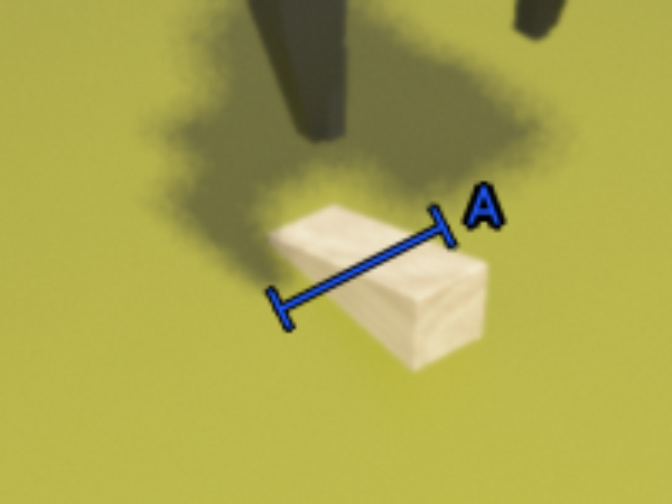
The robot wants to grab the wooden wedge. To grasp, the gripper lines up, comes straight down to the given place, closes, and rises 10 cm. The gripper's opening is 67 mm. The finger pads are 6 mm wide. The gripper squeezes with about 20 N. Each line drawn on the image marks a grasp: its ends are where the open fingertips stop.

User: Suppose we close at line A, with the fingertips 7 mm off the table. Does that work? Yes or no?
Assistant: Yes
